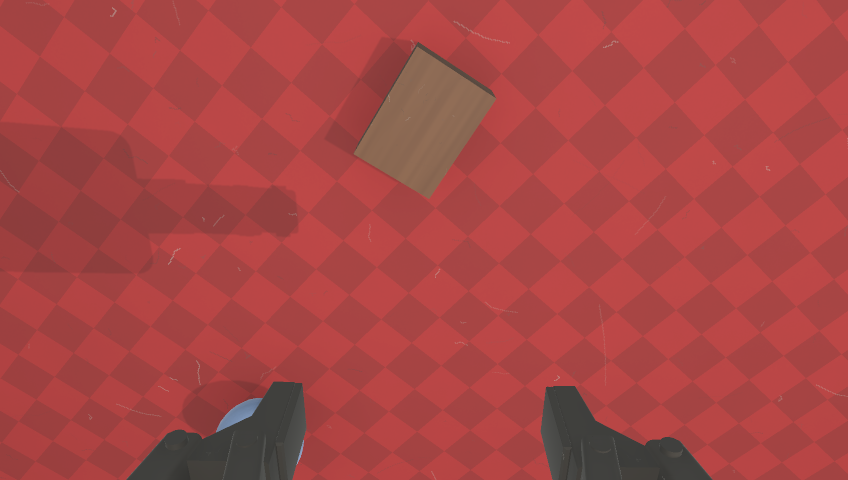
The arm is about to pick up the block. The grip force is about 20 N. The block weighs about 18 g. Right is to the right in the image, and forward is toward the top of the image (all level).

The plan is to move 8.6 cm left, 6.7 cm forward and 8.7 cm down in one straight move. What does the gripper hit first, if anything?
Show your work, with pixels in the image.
Path of the gripper's tip: [423, 407] to [178, 84]
Height above the table: 12.0 cm to 3.4 cm
Nothing is in the way.
Answer: Nothing

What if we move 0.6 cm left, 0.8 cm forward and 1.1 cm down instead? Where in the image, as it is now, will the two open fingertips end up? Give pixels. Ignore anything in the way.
[288, 353] and [515, 357]

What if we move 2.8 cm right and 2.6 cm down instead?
[417, 347] and [622, 350]

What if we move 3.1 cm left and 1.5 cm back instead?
[193, 448] and [421, 452]

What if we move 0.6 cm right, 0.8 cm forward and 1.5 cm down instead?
[336, 346] and [558, 349]

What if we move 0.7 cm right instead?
[331, 405] and [569, 409]

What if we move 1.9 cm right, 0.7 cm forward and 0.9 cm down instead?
[379, 361] and [609, 365]

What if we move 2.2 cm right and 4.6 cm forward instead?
[383, 240] and [657, 244]
